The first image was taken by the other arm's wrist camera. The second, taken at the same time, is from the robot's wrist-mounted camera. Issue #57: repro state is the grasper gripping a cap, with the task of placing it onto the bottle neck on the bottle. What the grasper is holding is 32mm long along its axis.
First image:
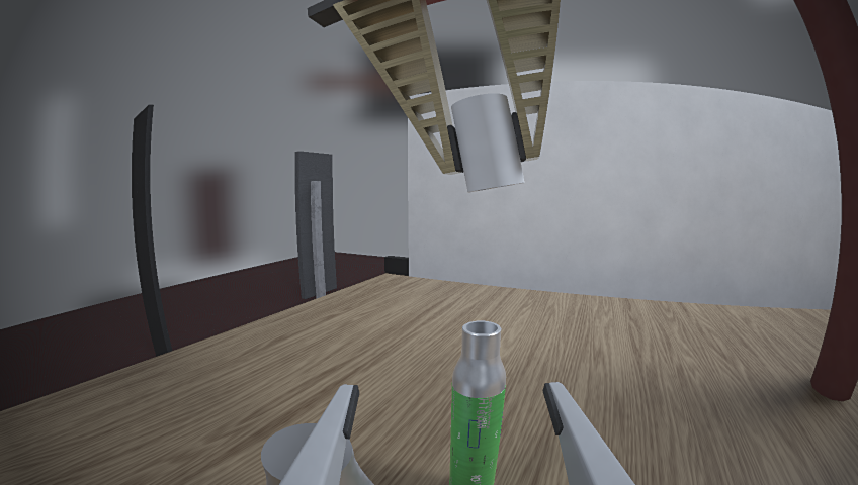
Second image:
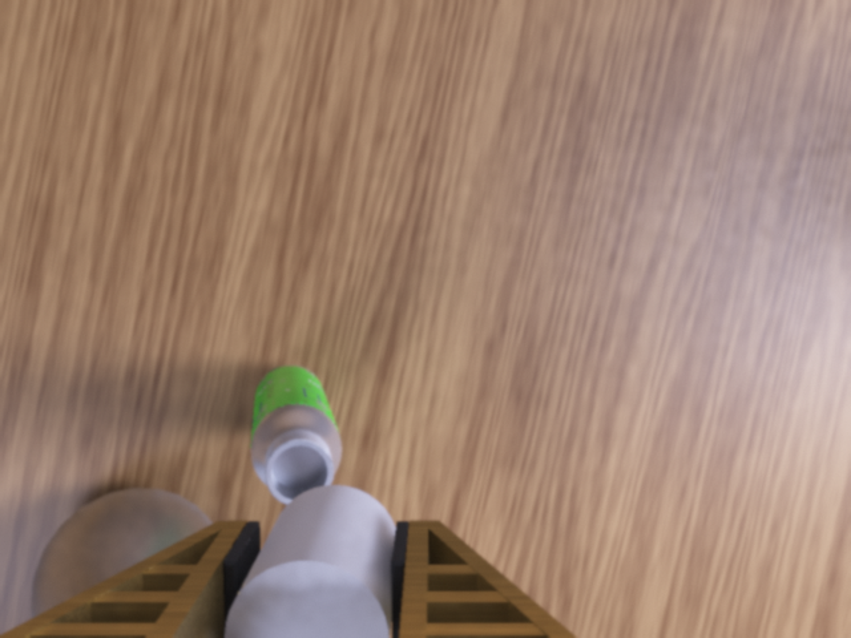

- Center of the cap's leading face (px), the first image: x=496, y=187
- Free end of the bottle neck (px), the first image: x=481, y=327
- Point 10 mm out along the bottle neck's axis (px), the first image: x=482, y=302
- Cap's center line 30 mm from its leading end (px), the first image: x=480, y=106
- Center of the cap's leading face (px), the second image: x=335, y=546
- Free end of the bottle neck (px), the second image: x=299, y=473
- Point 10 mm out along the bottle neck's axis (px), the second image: x=301, y=485
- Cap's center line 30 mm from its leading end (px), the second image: x=308, y=634
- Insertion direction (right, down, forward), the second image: [-0.17, -0.08, 0.98]
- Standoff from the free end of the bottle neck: 5.20 cm
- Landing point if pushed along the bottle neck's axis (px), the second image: x=317, y=467
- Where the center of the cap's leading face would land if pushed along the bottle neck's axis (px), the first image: x=492, y=327
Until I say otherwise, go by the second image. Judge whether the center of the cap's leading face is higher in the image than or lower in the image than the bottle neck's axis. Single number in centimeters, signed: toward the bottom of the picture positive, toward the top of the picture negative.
-0.12
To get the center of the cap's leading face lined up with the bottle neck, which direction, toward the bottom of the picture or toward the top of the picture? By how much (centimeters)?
Down, 0.12 cm
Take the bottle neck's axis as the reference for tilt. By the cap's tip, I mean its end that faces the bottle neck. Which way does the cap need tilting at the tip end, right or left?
Left
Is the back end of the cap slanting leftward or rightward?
It slants leftward.
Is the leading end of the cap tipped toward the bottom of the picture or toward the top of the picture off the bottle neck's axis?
Up
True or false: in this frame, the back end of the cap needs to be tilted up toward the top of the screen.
True
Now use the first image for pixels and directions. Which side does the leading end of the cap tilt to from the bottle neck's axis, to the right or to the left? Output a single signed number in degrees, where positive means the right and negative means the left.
11
